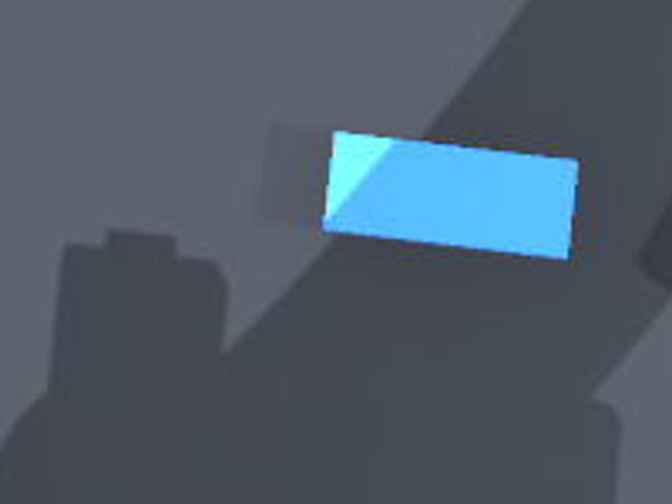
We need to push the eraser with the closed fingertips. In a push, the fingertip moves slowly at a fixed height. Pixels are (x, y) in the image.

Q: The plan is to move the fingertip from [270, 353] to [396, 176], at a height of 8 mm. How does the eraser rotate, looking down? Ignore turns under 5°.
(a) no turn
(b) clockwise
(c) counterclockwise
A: b
